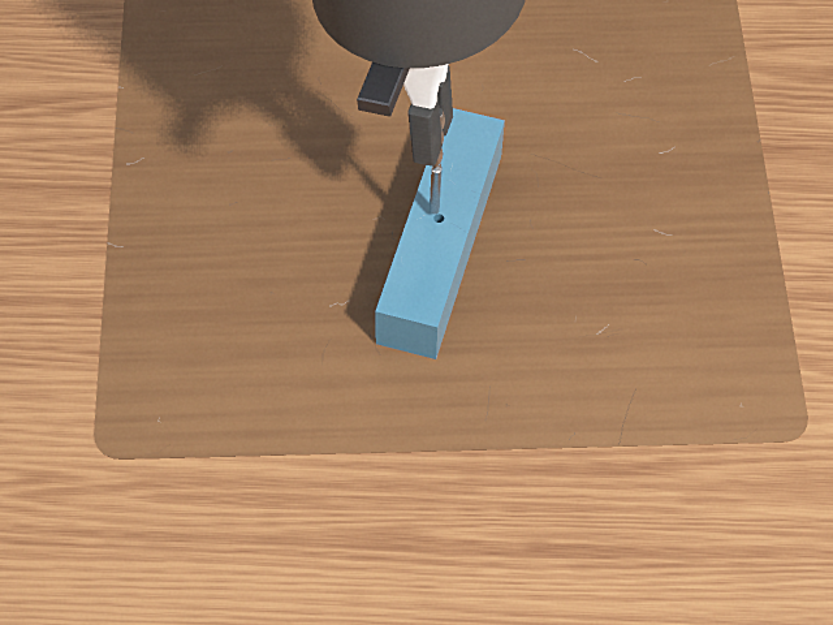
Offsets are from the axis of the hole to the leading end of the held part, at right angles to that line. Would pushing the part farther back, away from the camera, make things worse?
Yes

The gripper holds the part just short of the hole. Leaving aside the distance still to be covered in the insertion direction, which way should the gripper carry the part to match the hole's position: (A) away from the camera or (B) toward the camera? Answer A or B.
B

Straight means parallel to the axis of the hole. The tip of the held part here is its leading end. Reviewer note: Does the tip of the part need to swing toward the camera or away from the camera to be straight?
The tip needs to swing 1.7° away from the camera.

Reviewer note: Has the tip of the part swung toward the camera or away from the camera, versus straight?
The tip has swung 1.7° toward the camera.

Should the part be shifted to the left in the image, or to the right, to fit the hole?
It should be shifted to the right.

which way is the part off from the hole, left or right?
left
